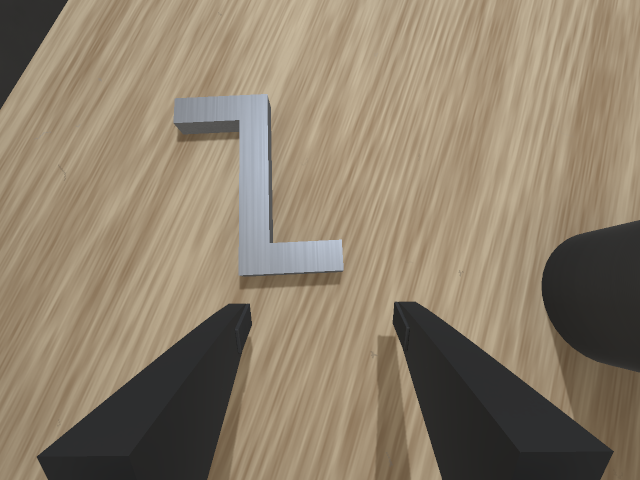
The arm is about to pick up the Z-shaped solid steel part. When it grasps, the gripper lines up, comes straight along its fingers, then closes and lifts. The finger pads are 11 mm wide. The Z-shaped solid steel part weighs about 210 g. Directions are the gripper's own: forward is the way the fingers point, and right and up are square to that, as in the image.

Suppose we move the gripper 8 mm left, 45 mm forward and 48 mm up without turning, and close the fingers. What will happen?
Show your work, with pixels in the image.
Open fingertips: (246, 184) and (361, 182)
Their height above the table: 9 mm
Way in: a finger hits the Z-shaped solid steel part at (244, 195).
Answer: A finger hits the Z-shaped solid steel part on the way in.
